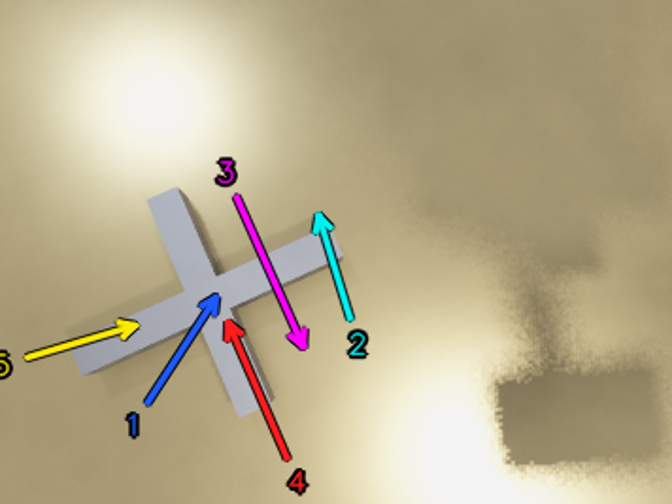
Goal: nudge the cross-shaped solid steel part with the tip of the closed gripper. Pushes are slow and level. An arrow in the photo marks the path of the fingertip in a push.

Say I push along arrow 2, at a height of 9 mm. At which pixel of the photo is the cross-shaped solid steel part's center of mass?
(211, 300)

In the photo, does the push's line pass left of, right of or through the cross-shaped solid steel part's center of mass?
Right of it

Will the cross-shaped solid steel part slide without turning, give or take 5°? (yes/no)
no
